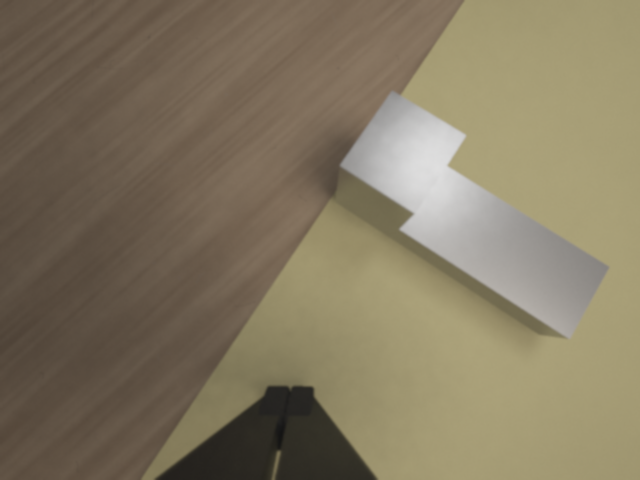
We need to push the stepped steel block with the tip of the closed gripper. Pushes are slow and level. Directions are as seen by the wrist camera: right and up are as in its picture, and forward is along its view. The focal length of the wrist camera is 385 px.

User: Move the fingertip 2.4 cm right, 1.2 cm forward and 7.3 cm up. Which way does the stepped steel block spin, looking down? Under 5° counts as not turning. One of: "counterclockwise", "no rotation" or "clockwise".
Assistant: clockwise

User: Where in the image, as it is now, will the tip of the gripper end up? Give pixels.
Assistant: (360, 175)
